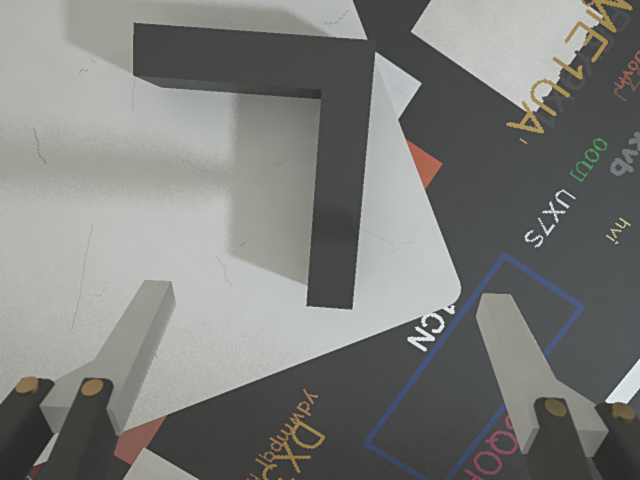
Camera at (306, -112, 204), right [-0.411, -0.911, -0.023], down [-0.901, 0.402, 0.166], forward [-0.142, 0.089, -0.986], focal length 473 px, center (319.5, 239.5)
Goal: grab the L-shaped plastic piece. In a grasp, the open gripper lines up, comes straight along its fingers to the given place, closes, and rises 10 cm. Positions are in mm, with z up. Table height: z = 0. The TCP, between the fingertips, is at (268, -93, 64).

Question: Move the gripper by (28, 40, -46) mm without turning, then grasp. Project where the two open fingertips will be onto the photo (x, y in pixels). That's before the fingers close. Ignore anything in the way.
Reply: (92, 239) and (324, 248)

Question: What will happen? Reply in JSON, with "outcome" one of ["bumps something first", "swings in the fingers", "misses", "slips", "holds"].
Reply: {"outcome": "bumps something first"}
